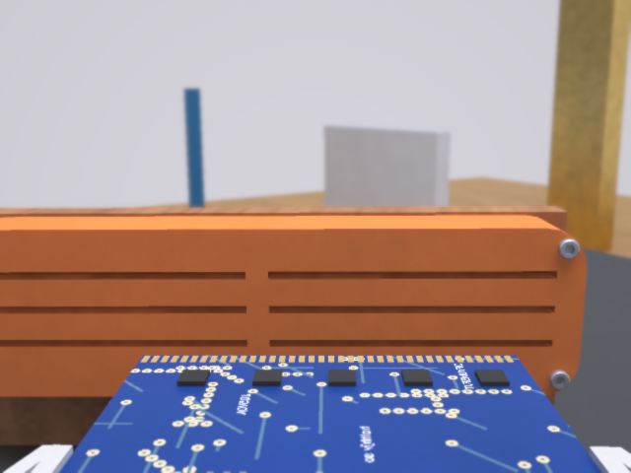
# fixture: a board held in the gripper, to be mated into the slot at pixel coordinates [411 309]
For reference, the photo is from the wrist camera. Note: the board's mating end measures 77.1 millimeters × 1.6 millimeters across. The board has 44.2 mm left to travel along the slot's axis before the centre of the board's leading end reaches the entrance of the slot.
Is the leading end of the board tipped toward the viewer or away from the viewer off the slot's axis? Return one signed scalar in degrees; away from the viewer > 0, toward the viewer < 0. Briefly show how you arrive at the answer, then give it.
Leading end at (328, 358)
30 mm back along its center line: (328, 427)
If it were straight, that would be at (328, 427)
The difference has a component of 0.0 px away from the viewer
At about 5.66 px/mm, that's 0.0 / 5.66 = 0.0 mm
Its rear end leans asin(0.0 / 30) = 0° that way
Answer: 0

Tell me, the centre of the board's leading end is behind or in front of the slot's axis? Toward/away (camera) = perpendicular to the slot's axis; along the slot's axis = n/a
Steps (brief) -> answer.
Leading end at (328, 358), slot at (411, 309)
Gap along the axis ≈ 44.2 mm
Pushed straight in, it lands at (328, 297)
Its miss has a component of 28.4 px toward the viewer
Scale that way ≈ 3.53 px/mm
Offset = 28.4 / 3.53 = 8.0 mm
Answer: in front

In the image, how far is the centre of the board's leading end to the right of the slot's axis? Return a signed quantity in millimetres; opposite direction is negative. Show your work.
Leading end at (328, 358), slot at (411, 309)
Gap along the axis ≈ 44.2 mm
Pushed straight in, it lands at (328, 297)
Its miss has a component of 78.5 px to the left
Scale that way ≈ 3.69 px/mm
Offset = 78.5 / 3.69 = 21.3 mm
Answer: -21.3

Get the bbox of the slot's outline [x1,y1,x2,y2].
[273, 305, 550, 313]

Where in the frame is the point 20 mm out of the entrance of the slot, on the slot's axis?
(421, 334)

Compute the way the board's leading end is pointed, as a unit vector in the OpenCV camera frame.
[0.02, -0.20, 0.98]

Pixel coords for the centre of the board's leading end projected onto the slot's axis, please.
(436, 374)
